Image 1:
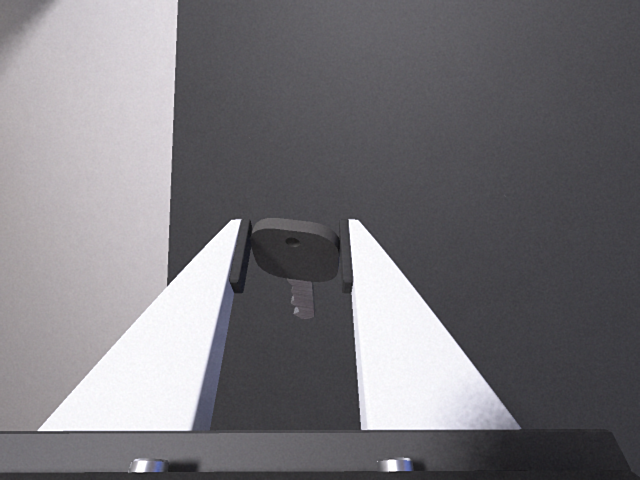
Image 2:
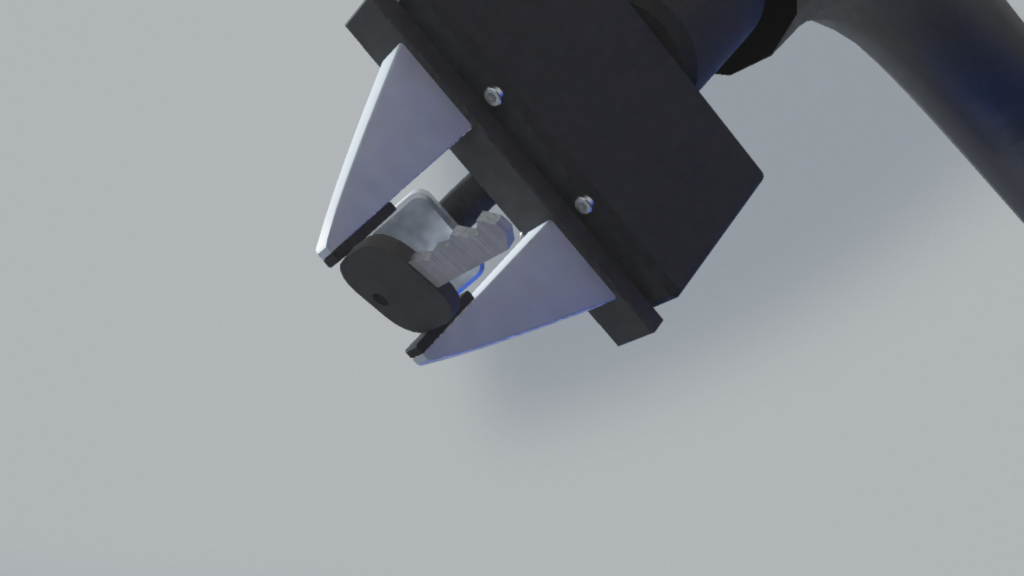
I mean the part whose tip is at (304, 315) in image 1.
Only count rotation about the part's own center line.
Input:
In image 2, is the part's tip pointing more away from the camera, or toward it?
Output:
toward
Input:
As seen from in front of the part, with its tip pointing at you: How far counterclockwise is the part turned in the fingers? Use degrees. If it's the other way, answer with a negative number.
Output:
9
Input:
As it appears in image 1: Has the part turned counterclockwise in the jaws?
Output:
no
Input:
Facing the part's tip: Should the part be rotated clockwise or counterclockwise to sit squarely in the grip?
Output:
clockwise
